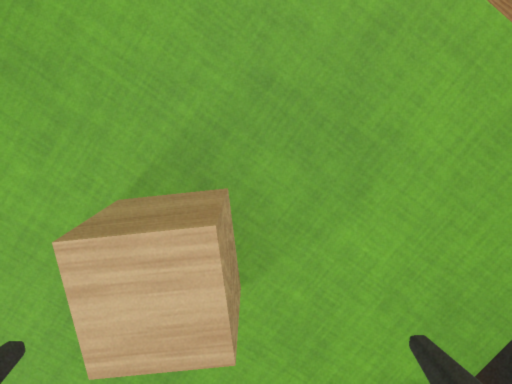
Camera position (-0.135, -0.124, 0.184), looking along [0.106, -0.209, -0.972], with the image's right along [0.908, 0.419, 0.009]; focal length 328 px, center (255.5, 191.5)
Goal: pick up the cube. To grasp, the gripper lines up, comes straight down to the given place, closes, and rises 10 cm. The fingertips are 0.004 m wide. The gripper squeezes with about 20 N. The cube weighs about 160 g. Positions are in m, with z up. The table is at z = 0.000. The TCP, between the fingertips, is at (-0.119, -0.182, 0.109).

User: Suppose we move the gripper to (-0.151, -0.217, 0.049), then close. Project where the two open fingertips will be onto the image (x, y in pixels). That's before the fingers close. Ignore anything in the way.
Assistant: (21, 291) and (247, 288)

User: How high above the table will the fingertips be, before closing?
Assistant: 0.049 m

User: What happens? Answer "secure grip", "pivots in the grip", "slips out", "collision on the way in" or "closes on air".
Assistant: secure grip
